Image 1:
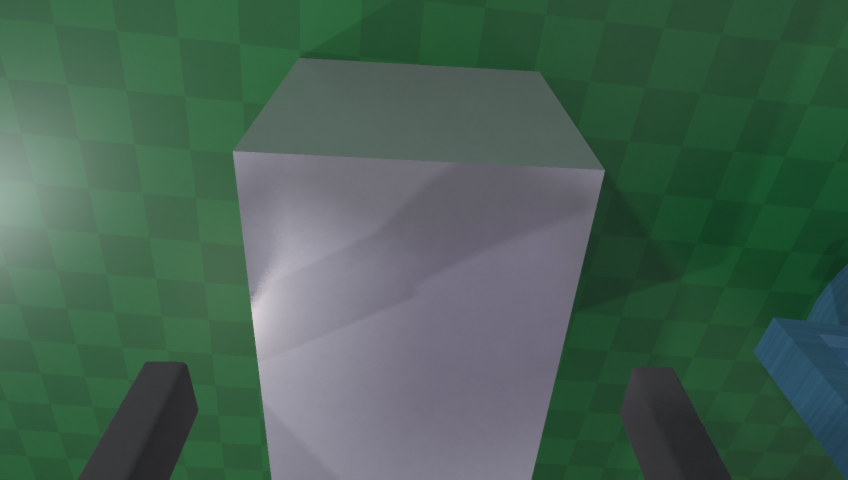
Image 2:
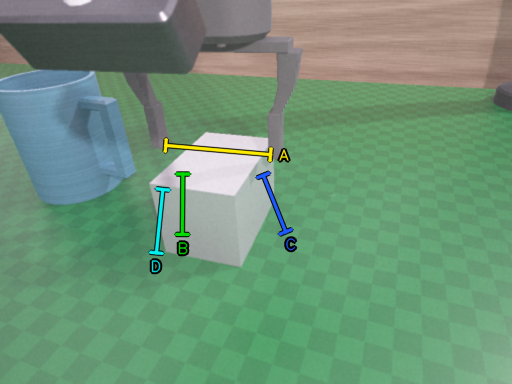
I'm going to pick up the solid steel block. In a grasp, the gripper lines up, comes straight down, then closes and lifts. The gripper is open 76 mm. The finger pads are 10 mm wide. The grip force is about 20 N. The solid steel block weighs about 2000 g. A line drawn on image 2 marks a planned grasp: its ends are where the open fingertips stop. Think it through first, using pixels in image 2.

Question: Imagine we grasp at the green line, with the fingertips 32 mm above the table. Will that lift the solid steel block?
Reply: Open fingertips: [182, 174] and [182, 234]
Way in: clear.
The fingers overlap it by 24 mm from their tips.
They meet a corner or a slope.
That's too steep for friction to hold.
Answer: No
